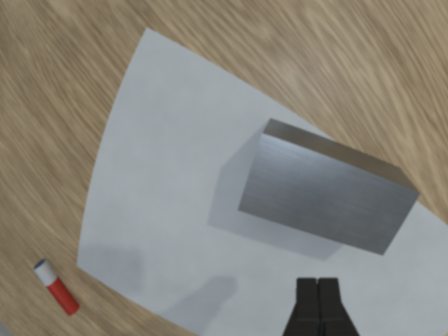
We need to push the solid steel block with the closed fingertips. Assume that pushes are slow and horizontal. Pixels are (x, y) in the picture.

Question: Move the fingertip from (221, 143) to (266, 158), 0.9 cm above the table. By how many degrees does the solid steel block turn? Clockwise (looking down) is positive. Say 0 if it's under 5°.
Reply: 0

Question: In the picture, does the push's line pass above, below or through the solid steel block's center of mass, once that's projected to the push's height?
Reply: Through it

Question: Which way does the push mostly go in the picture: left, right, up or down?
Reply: right
